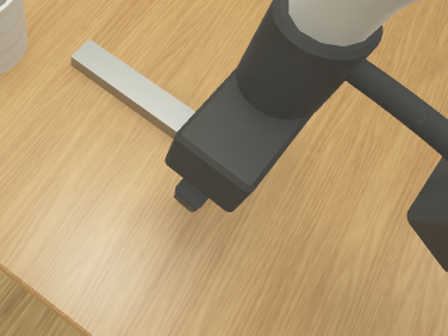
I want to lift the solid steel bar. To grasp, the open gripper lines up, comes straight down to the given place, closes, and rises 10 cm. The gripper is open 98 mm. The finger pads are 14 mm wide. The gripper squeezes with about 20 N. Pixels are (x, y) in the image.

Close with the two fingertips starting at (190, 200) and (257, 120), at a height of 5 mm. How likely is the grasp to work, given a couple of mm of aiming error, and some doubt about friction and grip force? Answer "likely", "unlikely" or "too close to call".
unlikely
